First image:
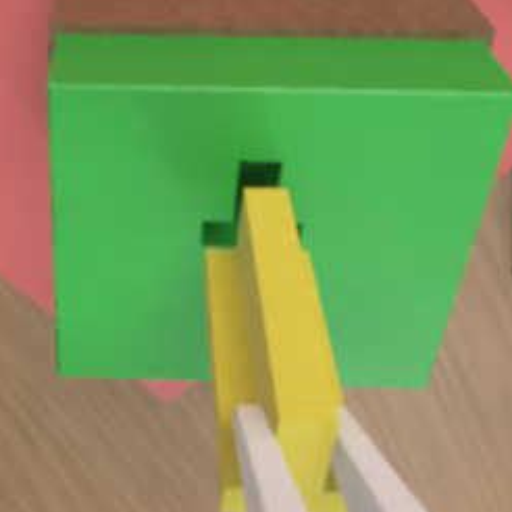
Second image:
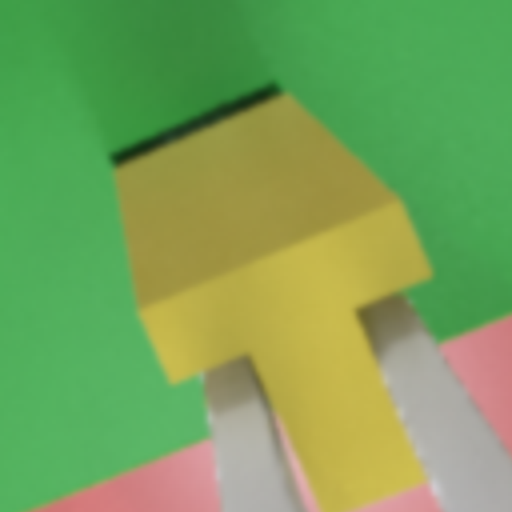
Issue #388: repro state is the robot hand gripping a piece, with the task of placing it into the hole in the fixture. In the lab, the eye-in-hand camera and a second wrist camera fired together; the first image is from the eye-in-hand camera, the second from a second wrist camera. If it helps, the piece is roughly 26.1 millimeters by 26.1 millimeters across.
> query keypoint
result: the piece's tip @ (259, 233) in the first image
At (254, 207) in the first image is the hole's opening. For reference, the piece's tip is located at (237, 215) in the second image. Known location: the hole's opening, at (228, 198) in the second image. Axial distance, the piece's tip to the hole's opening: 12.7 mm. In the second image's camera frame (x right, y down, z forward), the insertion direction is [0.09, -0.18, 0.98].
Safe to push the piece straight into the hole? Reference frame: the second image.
Yes. It's lined up and straight, so guide it straight in.
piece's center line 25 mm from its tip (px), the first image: (269, 292)
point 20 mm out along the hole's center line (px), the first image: (262, 249)
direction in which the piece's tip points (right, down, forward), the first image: [0.06, -0.63, 0.77]
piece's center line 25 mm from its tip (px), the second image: (257, 254)
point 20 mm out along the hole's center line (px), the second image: (242, 226)
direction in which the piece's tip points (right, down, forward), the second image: [0.09, -0.17, 0.98]
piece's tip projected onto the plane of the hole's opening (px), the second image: (228, 198)
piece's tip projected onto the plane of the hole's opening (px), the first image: (254, 207)
